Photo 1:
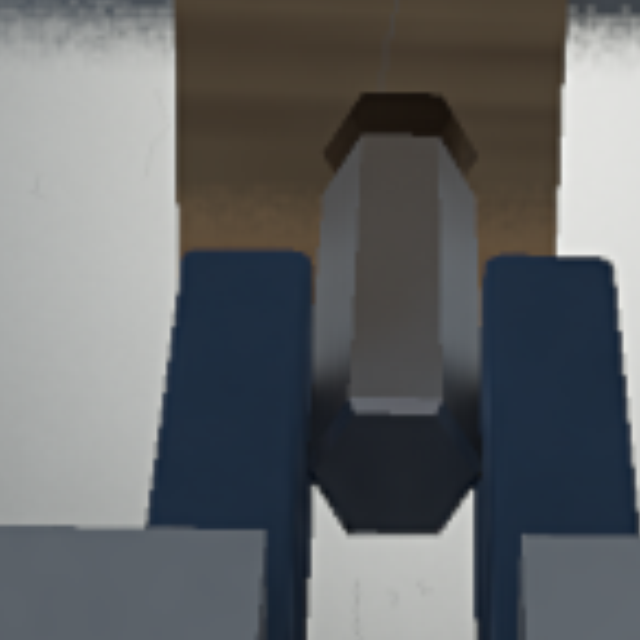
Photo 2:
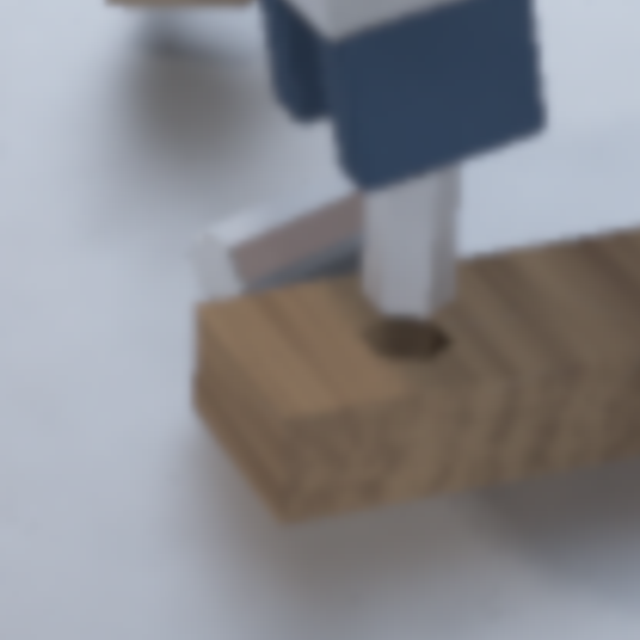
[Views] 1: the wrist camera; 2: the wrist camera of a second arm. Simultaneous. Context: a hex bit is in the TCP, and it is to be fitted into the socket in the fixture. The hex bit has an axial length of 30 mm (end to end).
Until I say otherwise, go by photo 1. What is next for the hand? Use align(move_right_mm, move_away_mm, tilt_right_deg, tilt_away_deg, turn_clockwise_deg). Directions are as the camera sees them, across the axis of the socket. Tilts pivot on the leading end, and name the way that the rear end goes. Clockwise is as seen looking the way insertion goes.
align(0.1, -0.1, 0, 0, 0)
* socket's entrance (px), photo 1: (400, 155)
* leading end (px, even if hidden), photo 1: (399, 190)
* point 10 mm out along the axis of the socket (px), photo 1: (399, 231)
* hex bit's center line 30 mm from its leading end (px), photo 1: (394, 469)
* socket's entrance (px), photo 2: (406, 338)
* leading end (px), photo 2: (407, 299)
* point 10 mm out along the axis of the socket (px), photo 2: (411, 255)
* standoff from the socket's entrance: 4.7 mm
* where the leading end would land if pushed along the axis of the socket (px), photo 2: (405, 338)
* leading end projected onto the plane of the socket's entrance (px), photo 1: (399, 156)
